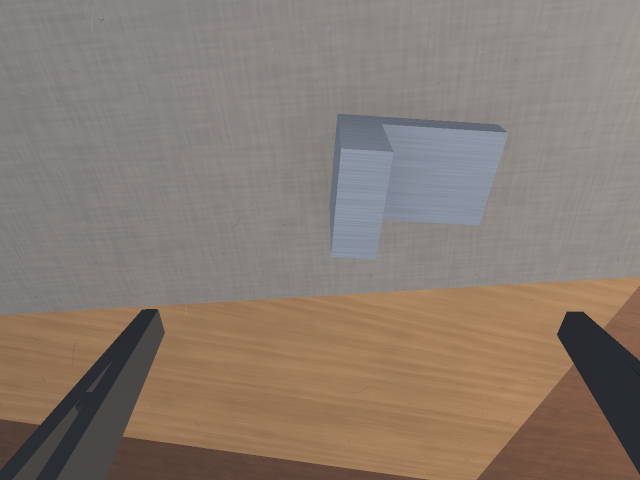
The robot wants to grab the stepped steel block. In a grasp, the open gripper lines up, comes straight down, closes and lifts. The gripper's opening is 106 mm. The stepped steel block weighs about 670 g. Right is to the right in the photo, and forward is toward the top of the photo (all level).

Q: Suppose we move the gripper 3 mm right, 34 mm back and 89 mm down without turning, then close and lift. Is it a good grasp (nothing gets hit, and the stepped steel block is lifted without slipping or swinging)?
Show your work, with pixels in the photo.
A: Open fingertips: (243, 247) and (456, 248)
Their height above the table: 27 mm
Way in: clear.
Between the pads: nothing. They close 4 mm to the side of it.
Answer: No.
